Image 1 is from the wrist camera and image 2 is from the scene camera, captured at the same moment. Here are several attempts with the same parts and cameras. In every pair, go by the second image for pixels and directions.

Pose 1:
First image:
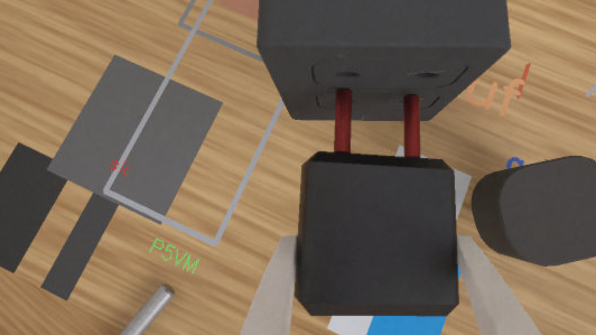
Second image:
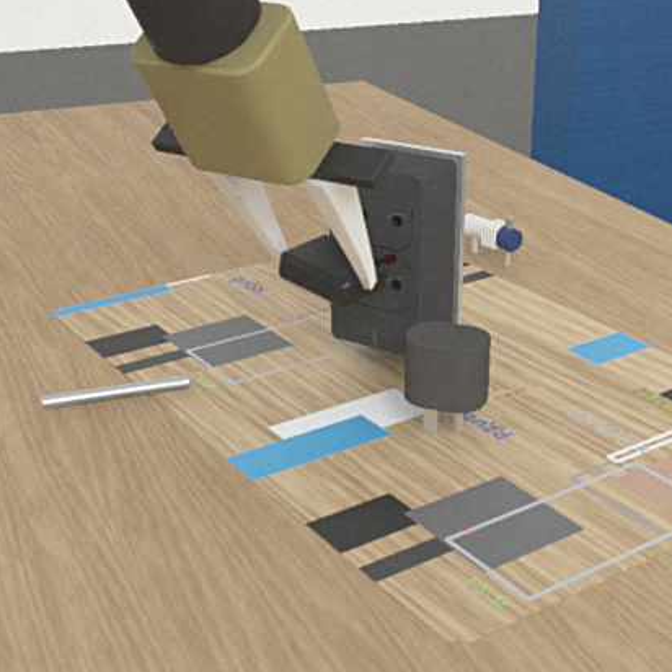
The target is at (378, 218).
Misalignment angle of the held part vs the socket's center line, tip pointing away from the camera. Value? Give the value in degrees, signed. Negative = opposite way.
-1
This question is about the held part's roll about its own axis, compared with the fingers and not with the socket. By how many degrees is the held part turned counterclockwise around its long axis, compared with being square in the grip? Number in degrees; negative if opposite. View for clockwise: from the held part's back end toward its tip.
-12
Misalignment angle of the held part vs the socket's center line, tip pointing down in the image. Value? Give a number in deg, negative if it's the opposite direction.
2
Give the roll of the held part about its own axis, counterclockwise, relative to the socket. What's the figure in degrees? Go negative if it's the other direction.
-12
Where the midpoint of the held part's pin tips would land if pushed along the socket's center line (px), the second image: (377, 249)

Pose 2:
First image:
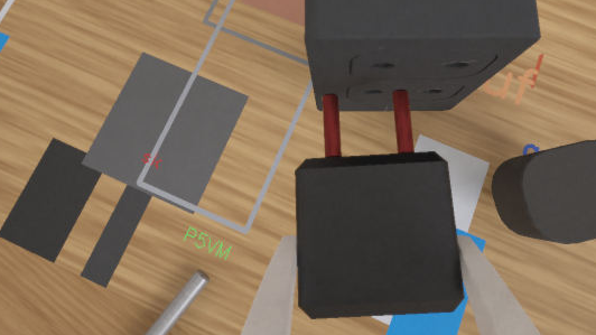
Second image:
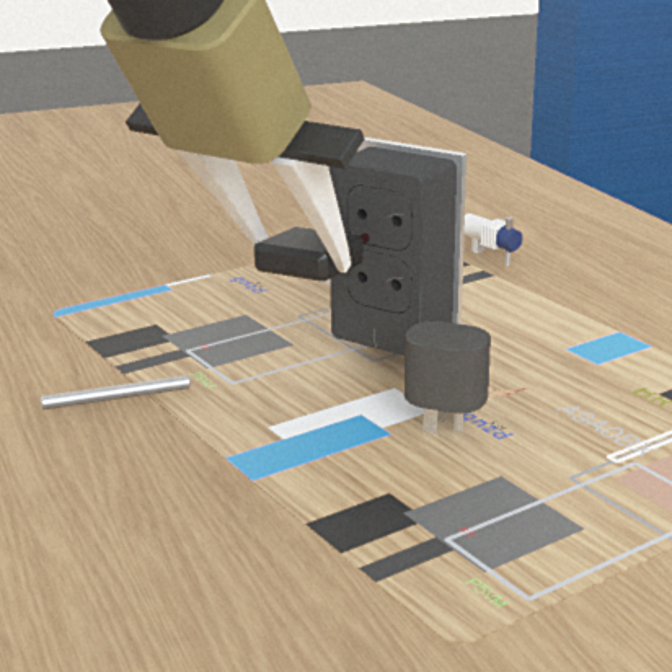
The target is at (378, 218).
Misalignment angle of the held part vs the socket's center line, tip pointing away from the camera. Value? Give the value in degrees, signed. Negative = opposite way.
4
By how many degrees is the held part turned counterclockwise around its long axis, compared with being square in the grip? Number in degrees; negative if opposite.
3
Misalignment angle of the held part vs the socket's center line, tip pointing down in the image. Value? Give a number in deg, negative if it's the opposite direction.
1
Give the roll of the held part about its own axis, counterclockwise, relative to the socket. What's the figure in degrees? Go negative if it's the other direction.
2
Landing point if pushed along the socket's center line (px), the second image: (354, 231)

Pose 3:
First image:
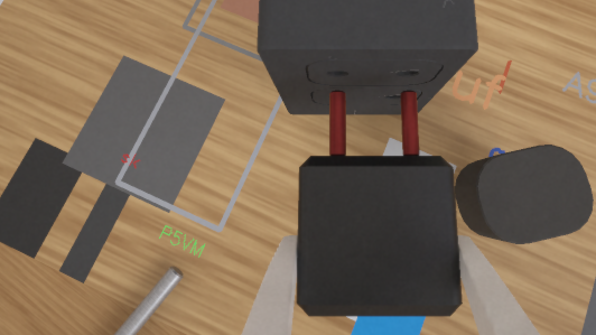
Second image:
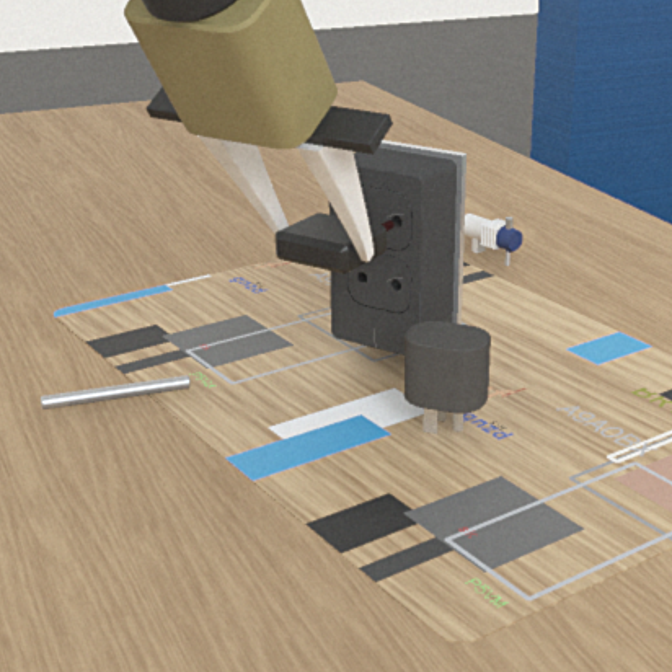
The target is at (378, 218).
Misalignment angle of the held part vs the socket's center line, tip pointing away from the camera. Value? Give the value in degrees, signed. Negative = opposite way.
0
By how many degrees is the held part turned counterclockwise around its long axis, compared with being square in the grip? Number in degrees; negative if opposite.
0
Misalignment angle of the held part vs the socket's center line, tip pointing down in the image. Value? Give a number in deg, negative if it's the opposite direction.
0
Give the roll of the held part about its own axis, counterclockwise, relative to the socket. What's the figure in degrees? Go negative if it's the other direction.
0
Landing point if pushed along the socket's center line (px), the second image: (378, 218)
